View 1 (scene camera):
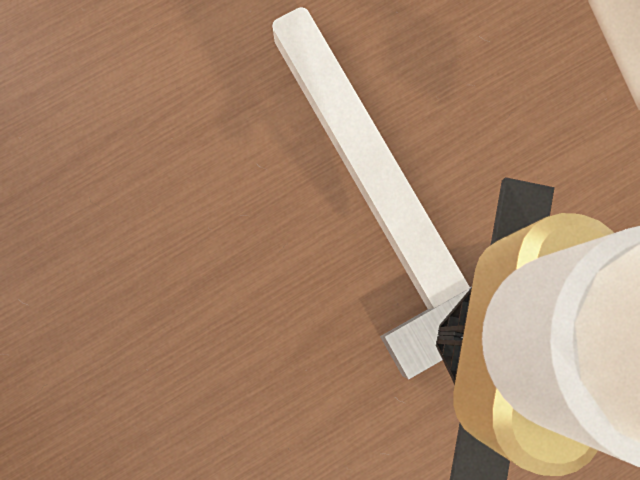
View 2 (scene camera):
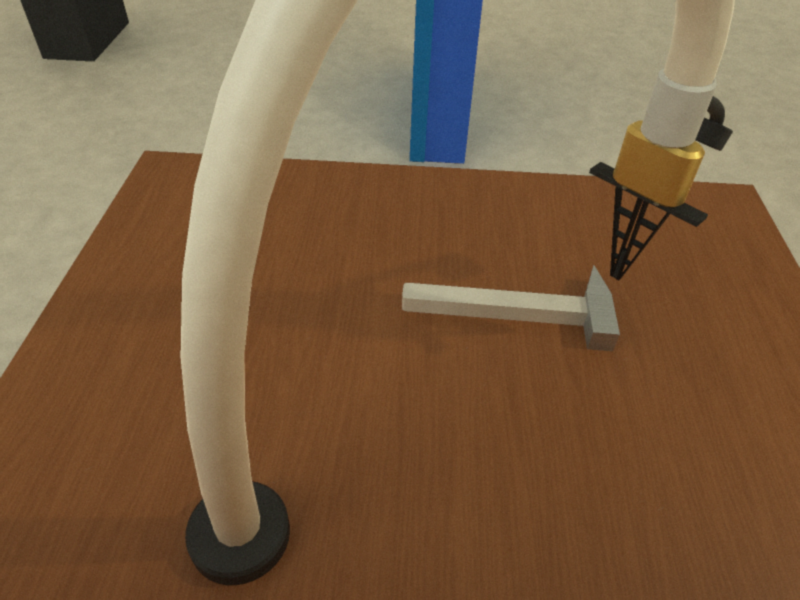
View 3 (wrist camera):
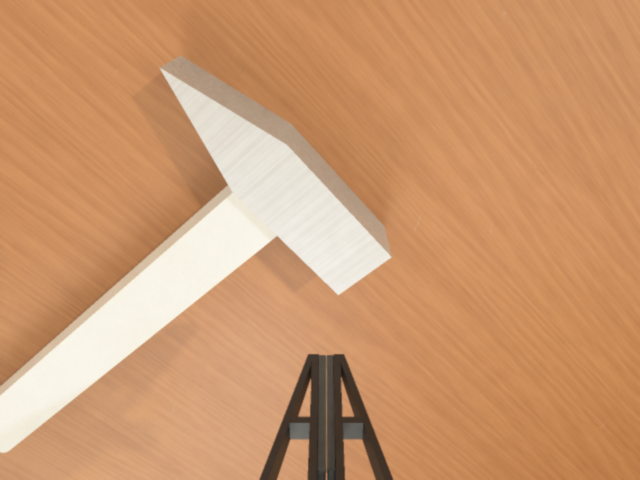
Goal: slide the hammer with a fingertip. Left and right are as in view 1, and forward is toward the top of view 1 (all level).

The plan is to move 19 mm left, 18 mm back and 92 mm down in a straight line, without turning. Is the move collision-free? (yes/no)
no
